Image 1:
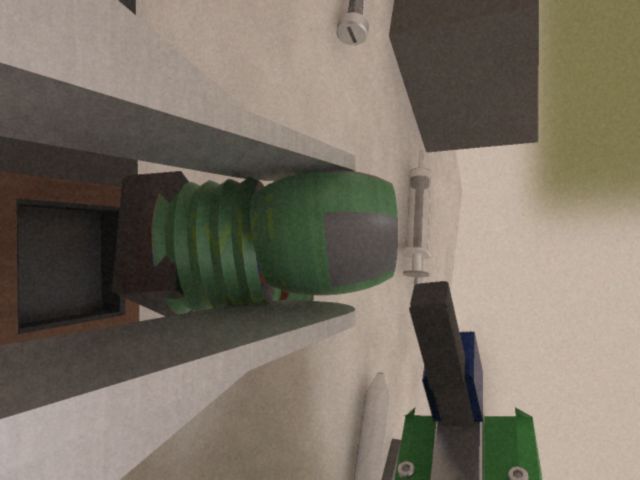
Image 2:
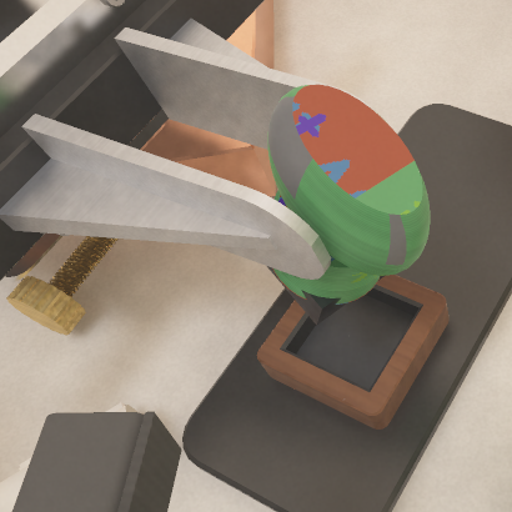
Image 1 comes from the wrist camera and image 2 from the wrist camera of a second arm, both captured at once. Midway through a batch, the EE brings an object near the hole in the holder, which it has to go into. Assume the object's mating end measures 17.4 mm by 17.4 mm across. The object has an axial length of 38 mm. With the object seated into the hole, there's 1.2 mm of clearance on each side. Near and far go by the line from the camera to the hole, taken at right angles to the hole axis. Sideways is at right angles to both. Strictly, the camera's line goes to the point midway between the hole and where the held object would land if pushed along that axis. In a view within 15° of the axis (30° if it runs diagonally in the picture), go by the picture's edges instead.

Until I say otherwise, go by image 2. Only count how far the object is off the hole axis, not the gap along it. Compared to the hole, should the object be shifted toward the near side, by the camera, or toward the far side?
Toward the near side, 4 mm.

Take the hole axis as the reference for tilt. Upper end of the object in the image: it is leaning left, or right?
right

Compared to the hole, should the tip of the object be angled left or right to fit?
Right.

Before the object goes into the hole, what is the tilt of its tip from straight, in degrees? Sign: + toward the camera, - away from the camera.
-15°

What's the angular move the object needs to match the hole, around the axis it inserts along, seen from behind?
18 degrees counterclockwise

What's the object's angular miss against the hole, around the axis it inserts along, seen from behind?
18 degrees clockwise

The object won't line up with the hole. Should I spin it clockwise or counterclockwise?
Spin it 18° counterclockwise.

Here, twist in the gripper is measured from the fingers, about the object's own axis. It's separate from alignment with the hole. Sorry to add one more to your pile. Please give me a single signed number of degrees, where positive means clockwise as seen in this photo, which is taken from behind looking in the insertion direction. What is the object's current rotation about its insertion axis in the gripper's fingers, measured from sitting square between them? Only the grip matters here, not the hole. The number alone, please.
19

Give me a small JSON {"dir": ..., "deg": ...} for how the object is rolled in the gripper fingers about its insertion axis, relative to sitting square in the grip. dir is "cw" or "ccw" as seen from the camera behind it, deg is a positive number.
{"dir": "cw", "deg": 19}
